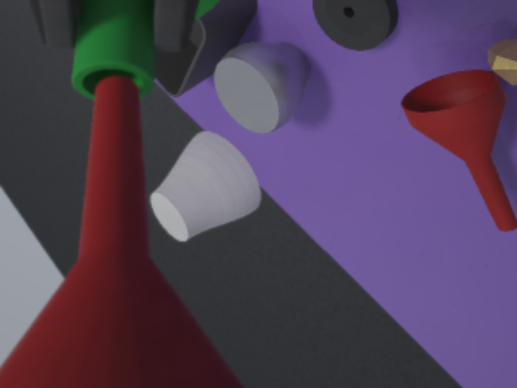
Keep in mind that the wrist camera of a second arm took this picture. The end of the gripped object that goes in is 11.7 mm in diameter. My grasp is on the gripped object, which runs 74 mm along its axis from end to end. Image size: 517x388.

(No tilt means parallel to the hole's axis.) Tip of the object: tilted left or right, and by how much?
Left by 2°

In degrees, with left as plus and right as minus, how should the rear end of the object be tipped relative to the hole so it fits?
+2°

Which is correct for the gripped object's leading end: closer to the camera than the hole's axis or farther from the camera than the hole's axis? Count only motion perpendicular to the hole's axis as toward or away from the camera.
closer

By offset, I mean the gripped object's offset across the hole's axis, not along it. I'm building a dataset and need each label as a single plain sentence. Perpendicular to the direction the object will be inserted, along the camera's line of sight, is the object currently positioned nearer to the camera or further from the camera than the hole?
It is positioned nearer to the camera.

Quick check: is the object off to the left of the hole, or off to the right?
It's off to the right.

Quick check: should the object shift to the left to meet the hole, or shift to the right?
It should shift to the left.

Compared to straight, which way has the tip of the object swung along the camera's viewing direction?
Away from the camera

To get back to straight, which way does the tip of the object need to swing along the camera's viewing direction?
Toward the camera

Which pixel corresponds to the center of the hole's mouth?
(113, 84)

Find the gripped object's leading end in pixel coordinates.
(117, 91)

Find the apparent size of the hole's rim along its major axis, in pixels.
62 px

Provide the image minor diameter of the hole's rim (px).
31 px

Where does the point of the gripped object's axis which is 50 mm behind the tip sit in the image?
(113, 347)

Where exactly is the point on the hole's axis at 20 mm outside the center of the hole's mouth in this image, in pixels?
(106, 172)

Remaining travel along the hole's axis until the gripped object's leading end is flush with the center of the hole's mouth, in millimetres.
2 mm

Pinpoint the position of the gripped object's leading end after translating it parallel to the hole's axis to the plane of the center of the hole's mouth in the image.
(118, 82)

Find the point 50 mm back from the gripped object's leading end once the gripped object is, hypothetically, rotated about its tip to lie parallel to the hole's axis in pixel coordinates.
(99, 366)
